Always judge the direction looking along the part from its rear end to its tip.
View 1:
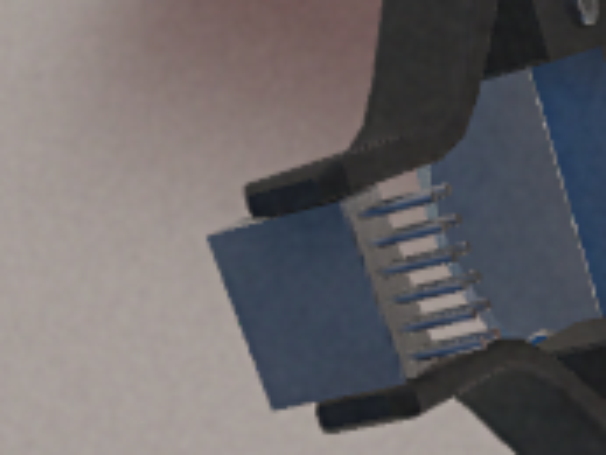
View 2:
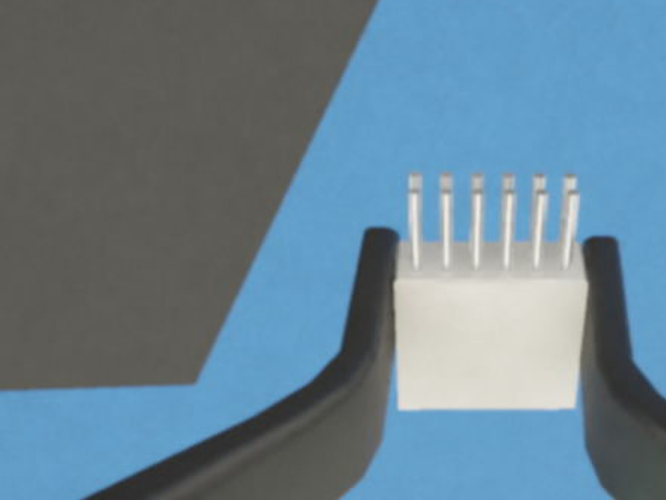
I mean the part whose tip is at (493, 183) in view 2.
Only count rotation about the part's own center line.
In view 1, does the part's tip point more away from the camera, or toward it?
toward
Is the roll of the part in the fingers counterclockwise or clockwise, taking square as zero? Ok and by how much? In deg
3.4 degrees clockwise
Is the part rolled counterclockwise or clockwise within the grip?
clockwise
